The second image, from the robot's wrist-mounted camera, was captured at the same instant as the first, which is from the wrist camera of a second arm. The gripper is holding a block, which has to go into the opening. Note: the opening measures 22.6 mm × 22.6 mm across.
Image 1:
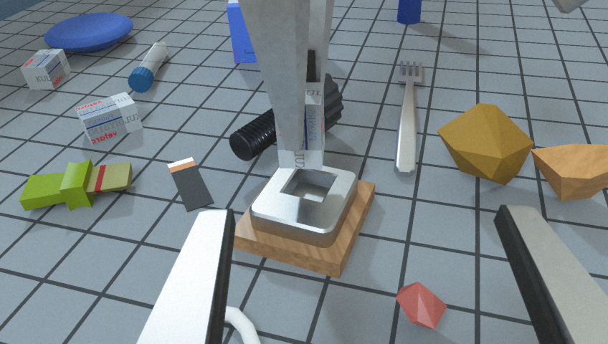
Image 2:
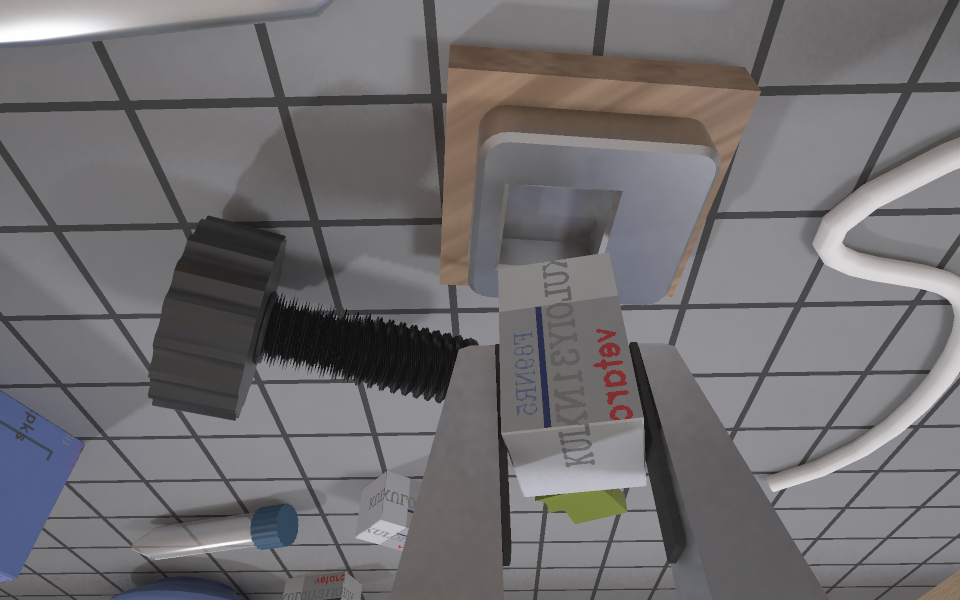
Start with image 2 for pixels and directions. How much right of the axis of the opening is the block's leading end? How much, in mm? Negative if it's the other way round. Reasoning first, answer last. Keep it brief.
Tip at [559, 297], opening at [554, 232]
Gap along the axis ≈ 17.2 mm
Pushed straight in, it lands at [552, 242]
Its miss has a component of 3.4 px left
Scale that way ≈ 4.51 px/mm
Offset = 3.4 / 4.51 = 0.8 mm
Final answer: -0.8
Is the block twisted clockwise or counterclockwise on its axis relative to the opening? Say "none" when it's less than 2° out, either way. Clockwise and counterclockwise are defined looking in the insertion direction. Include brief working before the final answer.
Across its tip, its midline runs from [507, 305] to [612, 290]
Matched to the opening, that would run from [507, 294] to [610, 300]
So it's rolled about 17° counterclockwise
Final answer: Counterclockwise
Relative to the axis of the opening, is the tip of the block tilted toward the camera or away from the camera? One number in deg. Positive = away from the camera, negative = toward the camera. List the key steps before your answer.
Tip at [559, 297]
30 mm back along its center line: [573, 423]
If it were straight, that would be at [575, 423]
The difference has a component of 0.3 px toward the camera
At about 3.18 px/mm, that's 0.3 / 3.18 = 0.1 mm
Its rear end leans asin(0.1 / 30) = 0° that way
Final answer: 0
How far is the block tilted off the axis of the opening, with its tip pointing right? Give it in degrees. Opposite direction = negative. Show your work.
Tip at [559, 297]
30 mm back along its center line: [573, 423]
If it were straight, that would be at [575, 423]
The difference has a component of 1.4 px left
At about 5.89 px/mm, that's 1.4 / 5.89 = 0.2 mm
Its rear end leans asin(0.2 / 30) = 0° that way
Final answer: 0
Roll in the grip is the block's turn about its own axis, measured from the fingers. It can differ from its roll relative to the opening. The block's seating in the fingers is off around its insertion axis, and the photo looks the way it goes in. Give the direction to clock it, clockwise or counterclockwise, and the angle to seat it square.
clockwise, 11°
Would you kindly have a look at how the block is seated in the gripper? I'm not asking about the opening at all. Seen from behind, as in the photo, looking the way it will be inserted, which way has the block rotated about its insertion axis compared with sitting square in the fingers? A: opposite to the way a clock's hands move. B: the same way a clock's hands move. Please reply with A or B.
A
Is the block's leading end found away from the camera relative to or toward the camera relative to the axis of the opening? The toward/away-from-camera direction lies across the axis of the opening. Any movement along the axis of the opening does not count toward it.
Away
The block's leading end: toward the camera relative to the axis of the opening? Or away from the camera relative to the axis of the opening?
Away
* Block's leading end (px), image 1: [302, 156]
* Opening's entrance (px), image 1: [309, 183]
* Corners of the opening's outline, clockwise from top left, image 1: [298, 166], [335, 174], [321, 200], [281, 191]
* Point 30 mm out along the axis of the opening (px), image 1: [306, 137]
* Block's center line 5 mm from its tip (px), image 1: [302, 148]
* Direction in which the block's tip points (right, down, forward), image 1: [0.04, 0.79, 0.62]
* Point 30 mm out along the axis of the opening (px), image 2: [568, 336]
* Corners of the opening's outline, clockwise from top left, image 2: [509, 187], [616, 194], [594, 272], [498, 267]
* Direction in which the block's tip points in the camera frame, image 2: [0.01, -0.72, 0.70]
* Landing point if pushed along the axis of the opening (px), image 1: [304, 181]
